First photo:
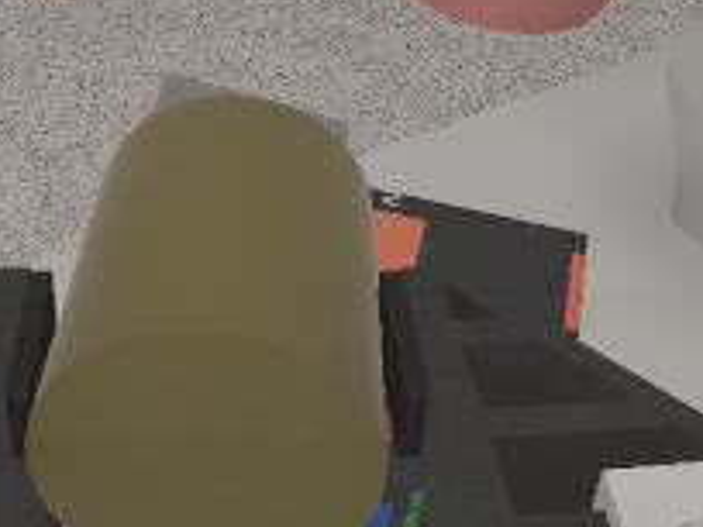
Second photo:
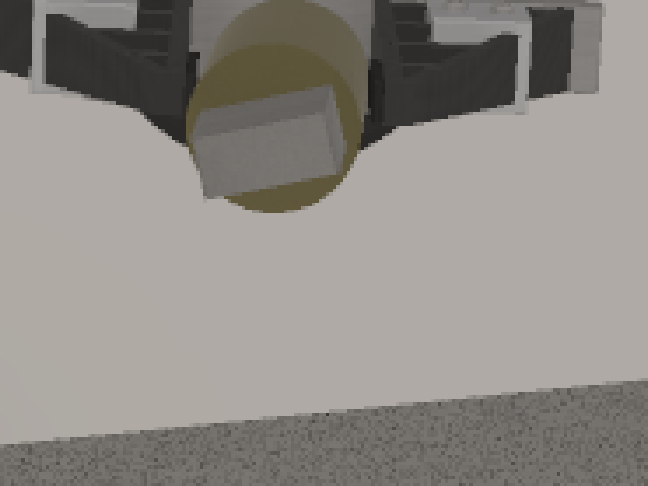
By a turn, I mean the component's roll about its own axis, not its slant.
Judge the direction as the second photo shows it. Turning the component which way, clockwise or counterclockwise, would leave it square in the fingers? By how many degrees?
Clockwise, 15.4°

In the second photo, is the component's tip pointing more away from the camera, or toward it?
Toward

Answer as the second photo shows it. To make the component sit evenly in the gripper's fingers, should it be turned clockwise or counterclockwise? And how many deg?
Clockwise, 15.4°
